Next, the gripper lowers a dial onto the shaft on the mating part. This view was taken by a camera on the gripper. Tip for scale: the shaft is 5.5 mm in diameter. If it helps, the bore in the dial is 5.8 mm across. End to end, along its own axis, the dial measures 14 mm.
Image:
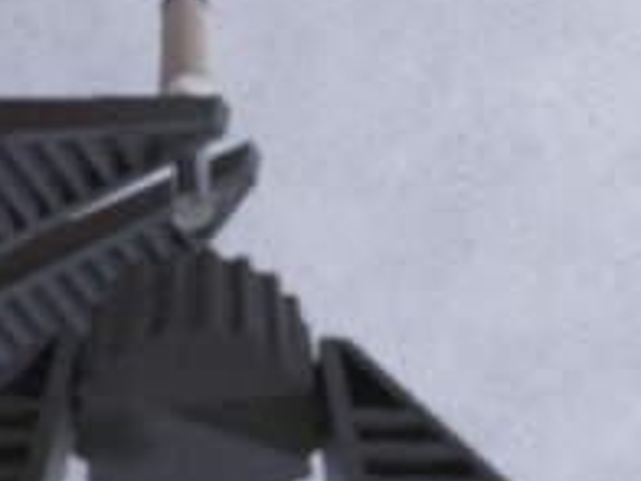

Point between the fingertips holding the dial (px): (198, 363)
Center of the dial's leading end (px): (198, 345)
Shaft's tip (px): (193, 214)
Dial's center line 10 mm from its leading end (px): (196, 405)
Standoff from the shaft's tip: 27 mm
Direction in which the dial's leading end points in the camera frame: [0.01, -0.34, 0.94]
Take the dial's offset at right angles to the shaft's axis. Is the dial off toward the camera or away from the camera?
away from the camera
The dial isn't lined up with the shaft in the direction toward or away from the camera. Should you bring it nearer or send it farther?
Nearer
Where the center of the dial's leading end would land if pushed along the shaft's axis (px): (193, 224)
